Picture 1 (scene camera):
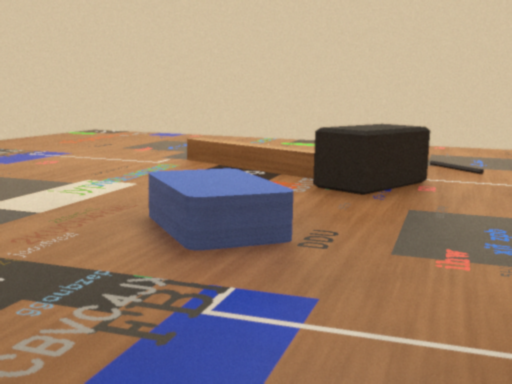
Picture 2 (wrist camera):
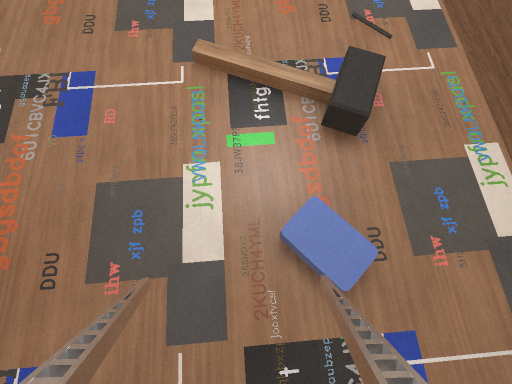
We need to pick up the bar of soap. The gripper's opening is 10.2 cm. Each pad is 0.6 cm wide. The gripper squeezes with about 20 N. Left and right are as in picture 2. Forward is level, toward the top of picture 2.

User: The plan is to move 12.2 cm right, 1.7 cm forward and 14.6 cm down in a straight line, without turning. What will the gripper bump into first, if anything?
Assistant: The table
